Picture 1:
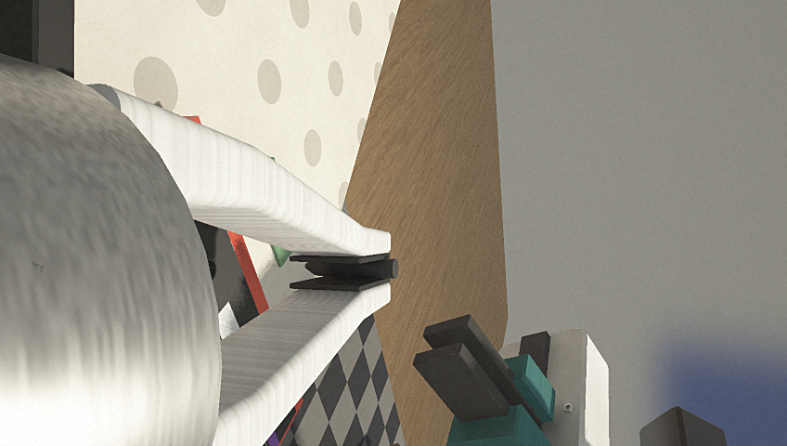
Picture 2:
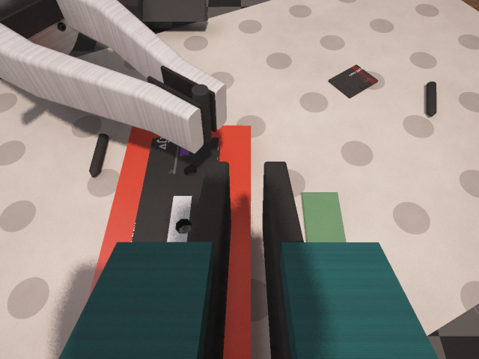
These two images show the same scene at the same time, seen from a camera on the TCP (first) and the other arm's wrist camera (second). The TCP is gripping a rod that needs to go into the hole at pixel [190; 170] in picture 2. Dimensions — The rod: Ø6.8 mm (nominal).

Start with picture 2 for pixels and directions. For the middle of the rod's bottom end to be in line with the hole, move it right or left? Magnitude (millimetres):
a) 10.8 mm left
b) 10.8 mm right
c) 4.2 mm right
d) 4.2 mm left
a
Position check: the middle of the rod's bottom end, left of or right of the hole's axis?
Right
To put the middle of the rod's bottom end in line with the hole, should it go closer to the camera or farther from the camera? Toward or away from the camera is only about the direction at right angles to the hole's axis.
Farther
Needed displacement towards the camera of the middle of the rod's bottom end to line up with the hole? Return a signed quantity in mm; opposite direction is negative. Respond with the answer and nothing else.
-8.0
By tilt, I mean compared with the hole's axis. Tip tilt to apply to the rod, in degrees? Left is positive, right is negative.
-3°
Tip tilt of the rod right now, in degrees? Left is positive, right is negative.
+3°
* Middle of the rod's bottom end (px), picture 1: [305, 265]
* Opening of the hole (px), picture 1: [209, 270]
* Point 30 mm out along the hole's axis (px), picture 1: [282, 276]
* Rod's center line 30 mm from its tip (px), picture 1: [384, 268]
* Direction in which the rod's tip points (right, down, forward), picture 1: [-0.95, 0.00, 0.31]
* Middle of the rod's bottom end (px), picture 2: [205, 143]
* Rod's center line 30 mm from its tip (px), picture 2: [200, 97]
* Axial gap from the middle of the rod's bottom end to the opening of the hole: 31.7 mm
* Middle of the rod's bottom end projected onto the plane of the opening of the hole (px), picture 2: [211, 177]
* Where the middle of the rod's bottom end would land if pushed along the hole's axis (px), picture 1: [232, 260]
